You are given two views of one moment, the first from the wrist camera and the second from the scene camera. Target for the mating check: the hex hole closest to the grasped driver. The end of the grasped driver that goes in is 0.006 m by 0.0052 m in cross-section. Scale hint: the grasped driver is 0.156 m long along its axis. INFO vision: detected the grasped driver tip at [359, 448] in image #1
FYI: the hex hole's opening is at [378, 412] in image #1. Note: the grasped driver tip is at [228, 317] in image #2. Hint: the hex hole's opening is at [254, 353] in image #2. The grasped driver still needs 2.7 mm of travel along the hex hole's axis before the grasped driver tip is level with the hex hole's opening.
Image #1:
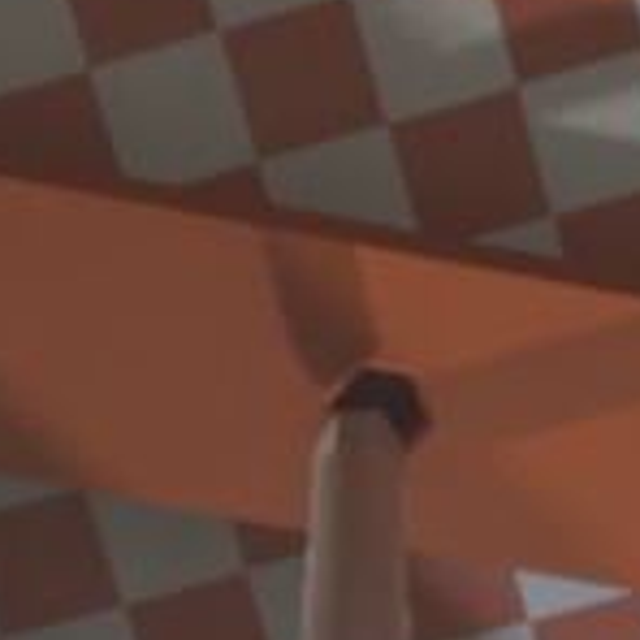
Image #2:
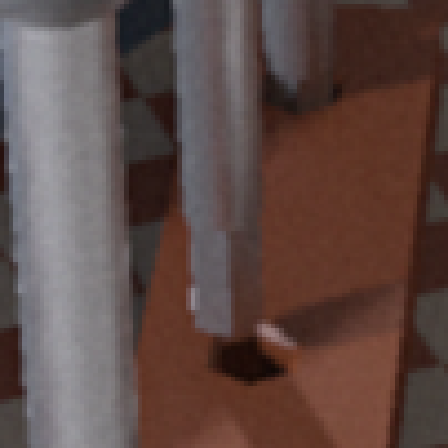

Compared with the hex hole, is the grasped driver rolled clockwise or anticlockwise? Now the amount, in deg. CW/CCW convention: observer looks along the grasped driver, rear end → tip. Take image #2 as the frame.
11° anticlockwise
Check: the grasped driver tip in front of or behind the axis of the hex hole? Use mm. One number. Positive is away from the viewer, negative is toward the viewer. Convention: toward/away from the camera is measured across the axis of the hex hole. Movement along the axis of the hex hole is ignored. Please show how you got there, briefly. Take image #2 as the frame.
Image #2: tip at [228, 317], hex hole at [254, 353]
Image #1: tip at [359, 448], hex hole at [378, 412]
Let g be the gap along the axis, d the offset away from image #2's camera, and s the offset to the right in image #2
s ≈ -1.8 mm
In image #2 it looks 2.8 mm out along the axis: 0.8 g + 0.6 d = 2.8
In image #1 it looks -1.2 mm across the axis (right is positive): -1.0 d + 0.05 s = -1.2
Solving: g = 2.7 mm, d = 1.1 mm
=> +1.1
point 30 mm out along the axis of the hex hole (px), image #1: [377, 534]
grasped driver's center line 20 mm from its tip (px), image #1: [357, 529]
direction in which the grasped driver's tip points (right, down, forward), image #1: [0.00, -0.37, 0.93]
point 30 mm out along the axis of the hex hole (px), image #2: [240, 17]
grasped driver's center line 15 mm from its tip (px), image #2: [221, 152]
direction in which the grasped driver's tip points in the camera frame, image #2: [0.04, 0.88, 0.46]
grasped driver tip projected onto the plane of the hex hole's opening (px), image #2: [230, 345]
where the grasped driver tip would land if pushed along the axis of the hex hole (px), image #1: [360, 438]
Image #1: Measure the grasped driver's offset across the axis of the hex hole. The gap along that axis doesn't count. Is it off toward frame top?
No
